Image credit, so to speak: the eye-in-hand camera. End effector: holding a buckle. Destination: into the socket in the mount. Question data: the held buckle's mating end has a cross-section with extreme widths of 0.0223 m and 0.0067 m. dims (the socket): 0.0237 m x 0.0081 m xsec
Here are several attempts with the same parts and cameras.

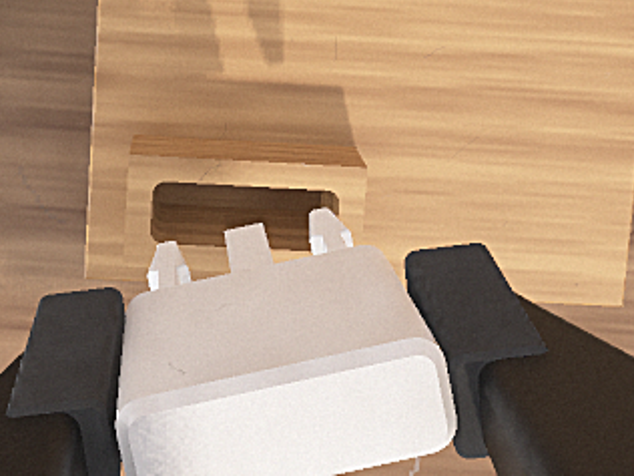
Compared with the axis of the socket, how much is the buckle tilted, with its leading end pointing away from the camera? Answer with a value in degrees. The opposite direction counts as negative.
0.1
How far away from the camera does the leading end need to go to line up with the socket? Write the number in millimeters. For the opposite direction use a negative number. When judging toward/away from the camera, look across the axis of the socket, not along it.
0
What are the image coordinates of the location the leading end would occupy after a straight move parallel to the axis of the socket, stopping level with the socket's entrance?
(243, 216)
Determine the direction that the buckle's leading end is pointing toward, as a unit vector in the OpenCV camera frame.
[-0.05, -0.10, 0.99]

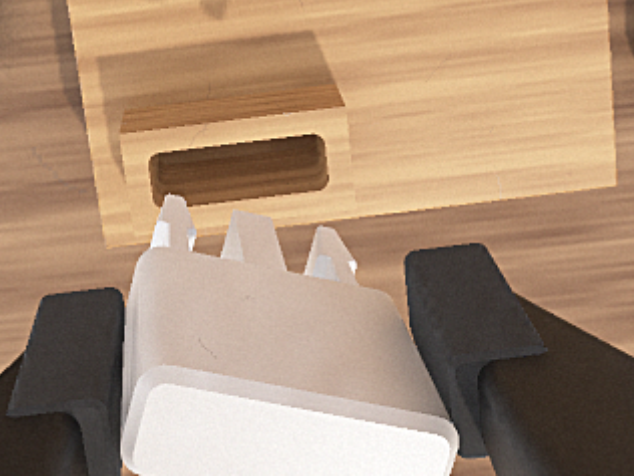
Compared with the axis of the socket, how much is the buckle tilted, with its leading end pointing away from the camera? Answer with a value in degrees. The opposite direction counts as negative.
0.4
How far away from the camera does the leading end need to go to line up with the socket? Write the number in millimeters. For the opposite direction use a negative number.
0
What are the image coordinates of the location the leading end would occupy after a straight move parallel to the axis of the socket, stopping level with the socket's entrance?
(238, 171)
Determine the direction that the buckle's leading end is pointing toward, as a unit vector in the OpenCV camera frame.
[-0.06, -0.19, 0.98]

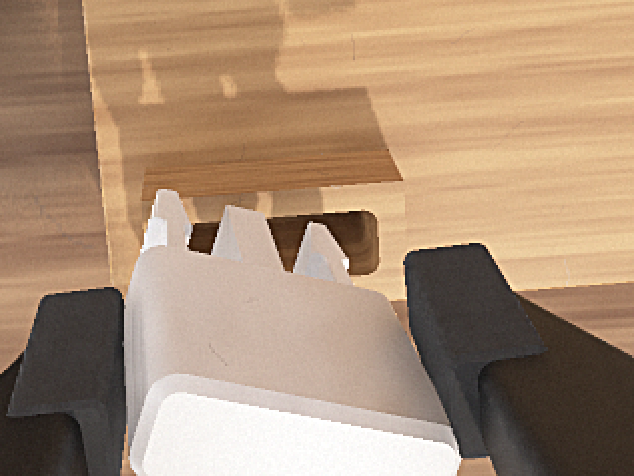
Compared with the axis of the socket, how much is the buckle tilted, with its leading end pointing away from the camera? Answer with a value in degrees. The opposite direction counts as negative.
-1.9
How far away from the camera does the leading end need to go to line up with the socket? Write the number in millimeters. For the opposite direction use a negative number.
3
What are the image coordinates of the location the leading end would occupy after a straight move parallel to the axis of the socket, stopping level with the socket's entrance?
(235, 229)
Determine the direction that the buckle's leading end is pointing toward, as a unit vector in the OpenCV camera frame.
[-0.11, -0.22, 0.97]

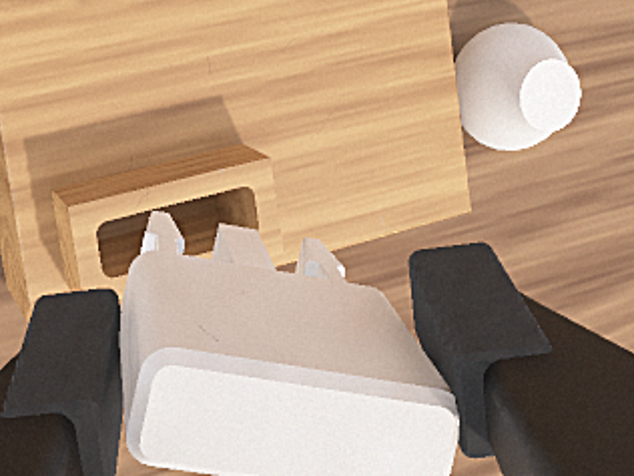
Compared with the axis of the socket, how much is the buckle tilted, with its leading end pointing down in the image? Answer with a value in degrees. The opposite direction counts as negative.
-2.6
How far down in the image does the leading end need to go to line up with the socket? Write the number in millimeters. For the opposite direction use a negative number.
5
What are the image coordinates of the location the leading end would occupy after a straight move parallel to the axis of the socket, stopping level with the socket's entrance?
(155, 195)
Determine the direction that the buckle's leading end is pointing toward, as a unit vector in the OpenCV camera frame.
[-0.11, -0.11, 0.99]

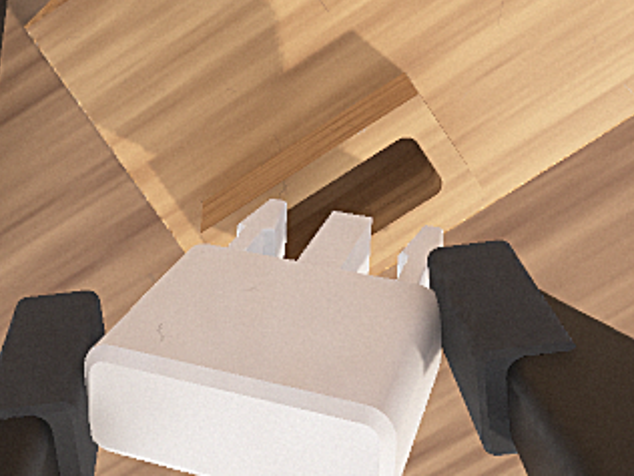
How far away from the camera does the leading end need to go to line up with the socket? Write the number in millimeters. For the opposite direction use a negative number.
-2
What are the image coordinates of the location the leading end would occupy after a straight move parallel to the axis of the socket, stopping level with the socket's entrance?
(348, 228)
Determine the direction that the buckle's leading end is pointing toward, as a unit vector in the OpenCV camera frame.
[0.36, -0.17, 0.92]

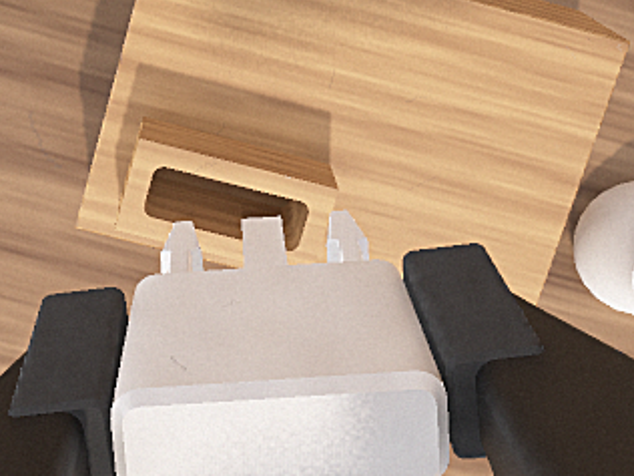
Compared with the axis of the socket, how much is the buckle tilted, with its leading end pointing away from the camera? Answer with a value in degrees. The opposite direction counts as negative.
2.5
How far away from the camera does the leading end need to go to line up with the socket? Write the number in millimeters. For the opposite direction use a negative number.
9
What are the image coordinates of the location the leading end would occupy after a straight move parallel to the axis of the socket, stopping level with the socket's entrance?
(249, 145)
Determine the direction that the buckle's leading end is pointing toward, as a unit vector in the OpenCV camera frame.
[0.01, -0.15, 0.99]

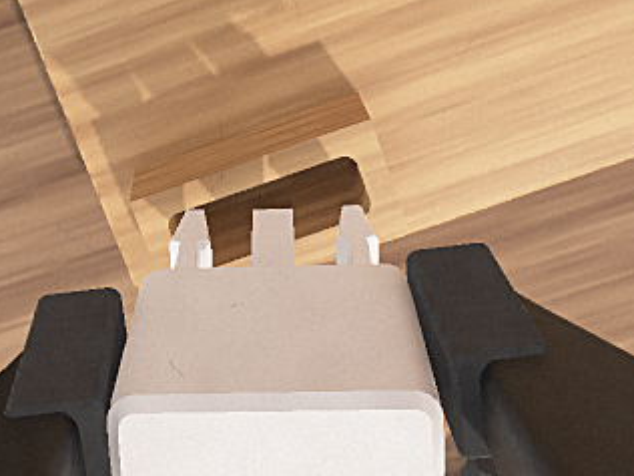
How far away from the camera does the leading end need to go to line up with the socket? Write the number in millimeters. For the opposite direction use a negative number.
0
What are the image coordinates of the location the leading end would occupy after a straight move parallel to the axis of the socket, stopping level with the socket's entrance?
(270, 215)
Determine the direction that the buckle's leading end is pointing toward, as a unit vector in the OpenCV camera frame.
[0.05, -0.20, 0.98]

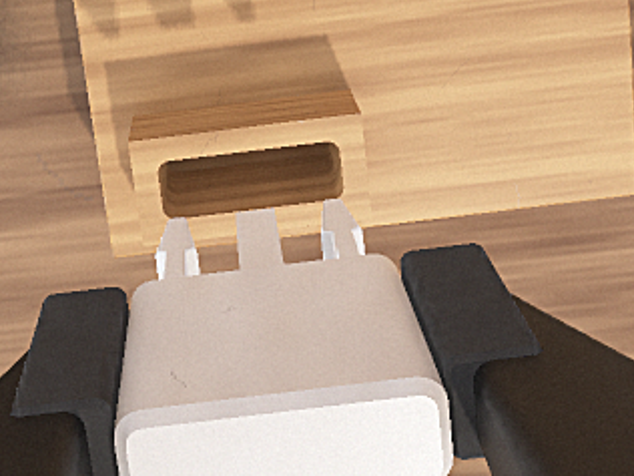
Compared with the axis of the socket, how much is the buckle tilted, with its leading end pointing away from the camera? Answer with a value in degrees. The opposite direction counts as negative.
0.0
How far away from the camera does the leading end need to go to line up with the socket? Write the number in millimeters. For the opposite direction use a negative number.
0
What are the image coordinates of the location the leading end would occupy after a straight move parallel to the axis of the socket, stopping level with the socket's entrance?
(250, 180)
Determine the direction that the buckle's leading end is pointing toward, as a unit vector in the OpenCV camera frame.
[-0.01, -0.20, 0.98]
